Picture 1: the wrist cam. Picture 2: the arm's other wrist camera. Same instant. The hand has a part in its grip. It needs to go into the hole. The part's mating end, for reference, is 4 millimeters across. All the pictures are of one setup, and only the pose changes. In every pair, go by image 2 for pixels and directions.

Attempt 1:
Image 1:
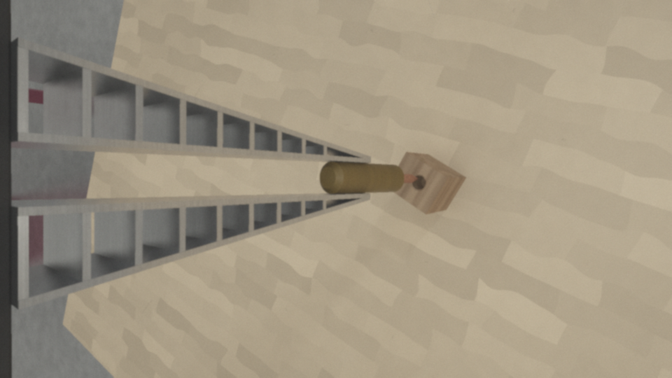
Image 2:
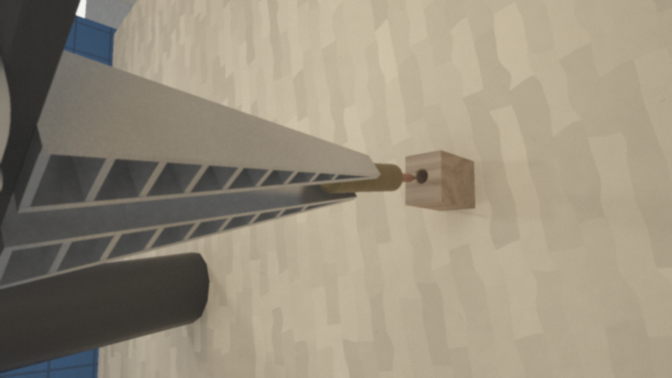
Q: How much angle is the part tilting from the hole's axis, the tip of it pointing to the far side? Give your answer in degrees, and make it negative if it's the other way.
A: +7

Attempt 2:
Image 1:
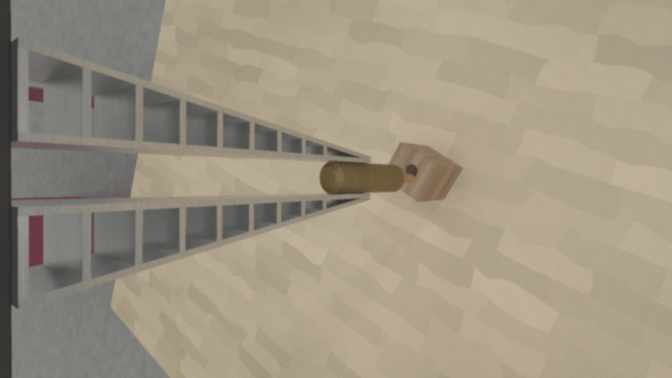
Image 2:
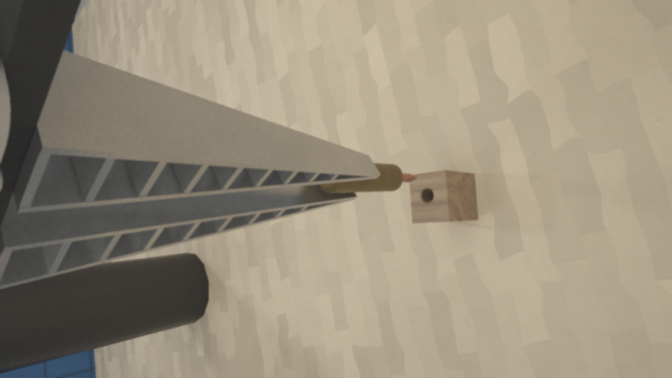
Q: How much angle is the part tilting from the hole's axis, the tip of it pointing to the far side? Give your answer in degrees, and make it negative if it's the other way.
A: +2

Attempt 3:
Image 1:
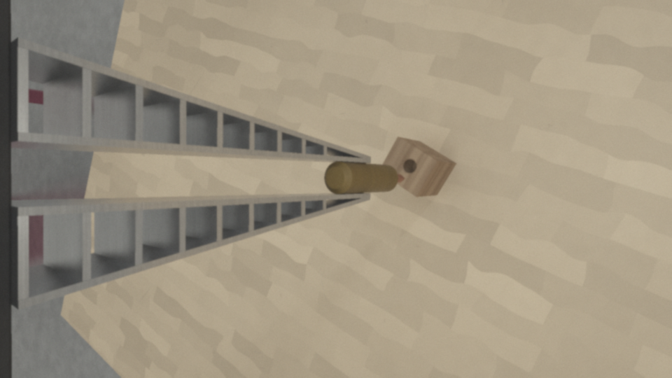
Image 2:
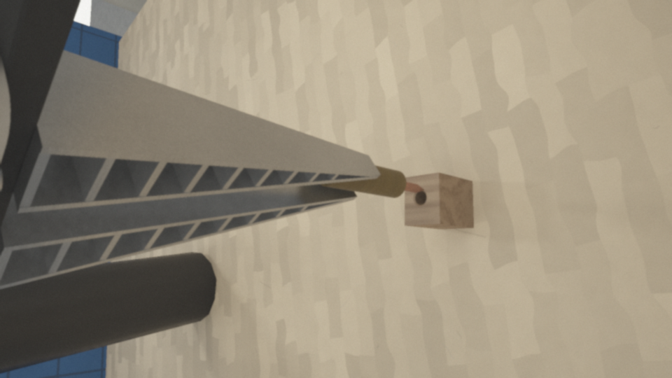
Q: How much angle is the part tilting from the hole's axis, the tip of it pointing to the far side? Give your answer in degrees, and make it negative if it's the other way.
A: 0

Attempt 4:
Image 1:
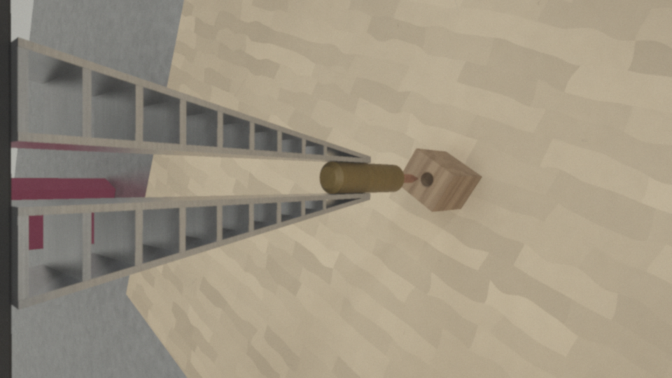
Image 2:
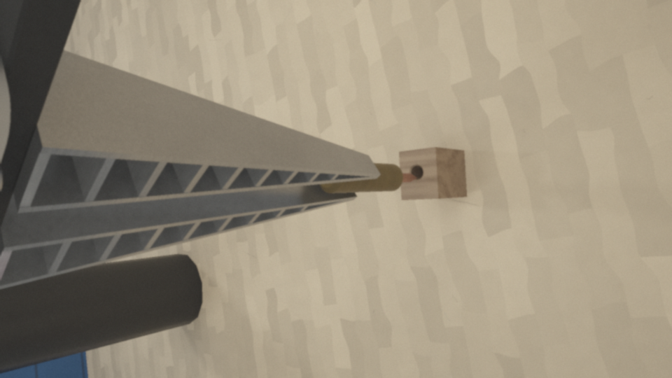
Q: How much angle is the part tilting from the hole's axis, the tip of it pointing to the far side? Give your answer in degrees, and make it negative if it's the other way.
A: 0

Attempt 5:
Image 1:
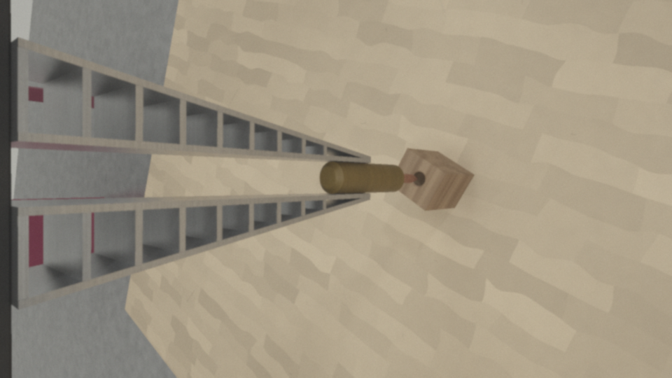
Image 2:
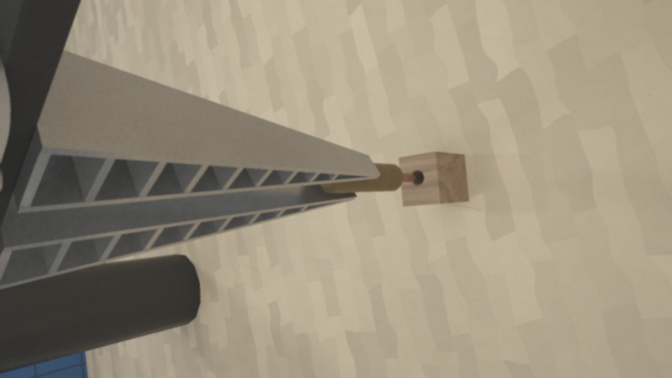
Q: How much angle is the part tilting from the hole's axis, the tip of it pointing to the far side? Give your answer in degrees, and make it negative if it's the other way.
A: 0

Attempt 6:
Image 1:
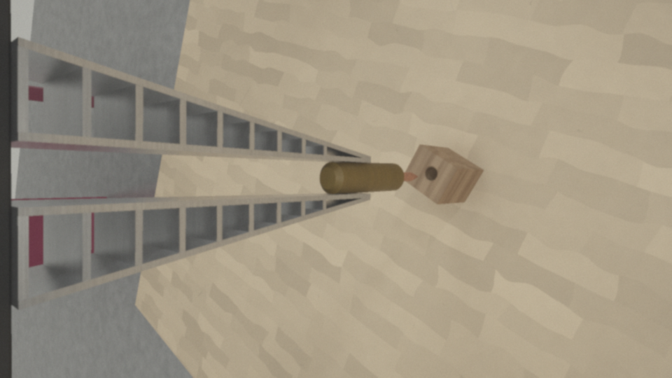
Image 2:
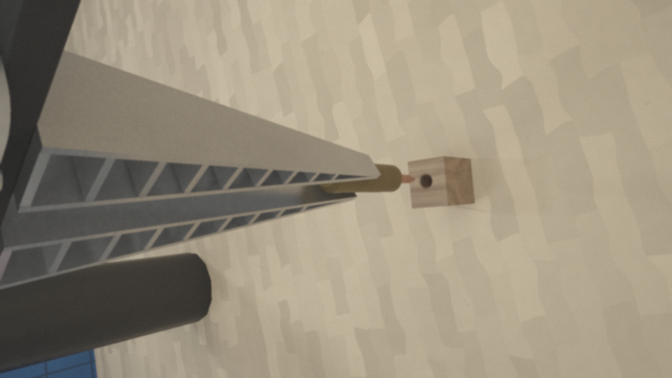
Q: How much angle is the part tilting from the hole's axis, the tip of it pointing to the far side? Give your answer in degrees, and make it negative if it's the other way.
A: +1
